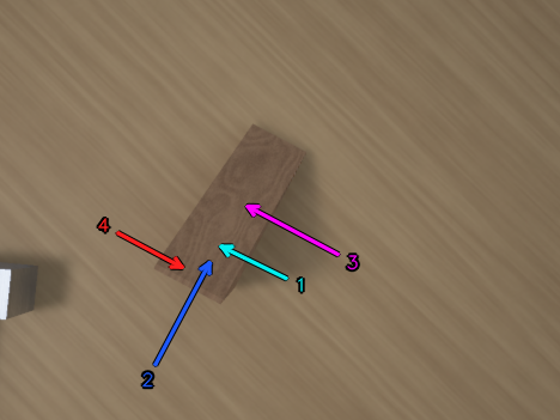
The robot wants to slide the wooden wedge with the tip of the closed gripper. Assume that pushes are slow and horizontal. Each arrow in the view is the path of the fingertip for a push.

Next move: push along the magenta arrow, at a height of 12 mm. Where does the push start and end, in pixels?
From (337, 254) to (247, 206)

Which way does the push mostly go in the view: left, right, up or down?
left

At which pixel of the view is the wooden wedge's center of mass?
(229, 226)

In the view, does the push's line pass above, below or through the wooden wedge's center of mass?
Above it

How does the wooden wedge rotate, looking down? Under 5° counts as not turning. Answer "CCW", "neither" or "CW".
CCW
